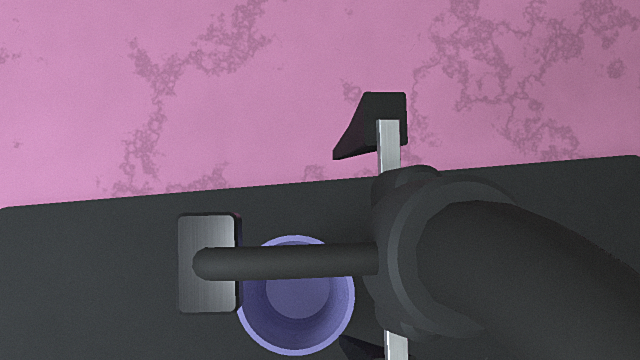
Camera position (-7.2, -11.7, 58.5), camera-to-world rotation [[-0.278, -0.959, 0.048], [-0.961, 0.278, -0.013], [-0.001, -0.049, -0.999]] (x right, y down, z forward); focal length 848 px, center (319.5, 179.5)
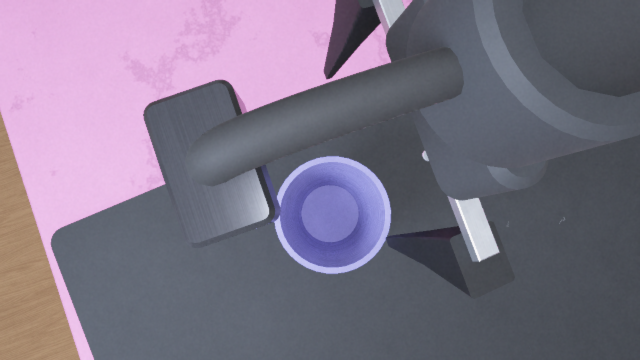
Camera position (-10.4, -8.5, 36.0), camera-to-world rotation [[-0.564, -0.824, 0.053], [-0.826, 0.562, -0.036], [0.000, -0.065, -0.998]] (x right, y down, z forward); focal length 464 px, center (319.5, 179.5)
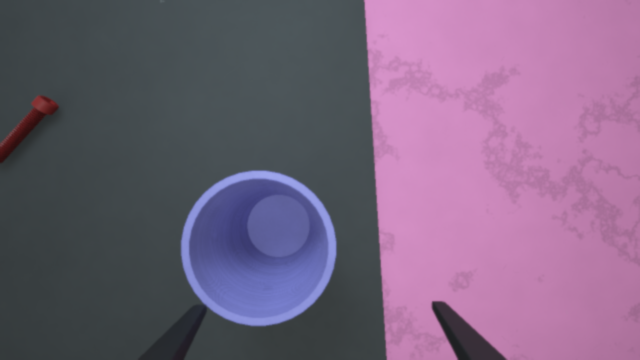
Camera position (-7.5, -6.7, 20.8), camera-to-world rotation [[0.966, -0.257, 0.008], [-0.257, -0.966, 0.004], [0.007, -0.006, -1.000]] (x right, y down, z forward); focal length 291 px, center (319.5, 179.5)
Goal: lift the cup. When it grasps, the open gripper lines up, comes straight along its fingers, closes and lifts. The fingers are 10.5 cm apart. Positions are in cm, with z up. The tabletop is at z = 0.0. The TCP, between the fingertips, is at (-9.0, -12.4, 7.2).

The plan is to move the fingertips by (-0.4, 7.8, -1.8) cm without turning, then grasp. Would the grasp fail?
Yes.

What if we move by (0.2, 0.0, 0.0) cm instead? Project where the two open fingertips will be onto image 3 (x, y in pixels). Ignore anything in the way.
(211, 306) and (436, 303)

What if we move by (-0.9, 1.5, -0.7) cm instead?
(187, 277) and (400, 274)

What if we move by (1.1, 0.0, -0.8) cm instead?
(233, 295) and (446, 292)

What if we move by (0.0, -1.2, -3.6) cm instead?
(235, 301) and (413, 298)
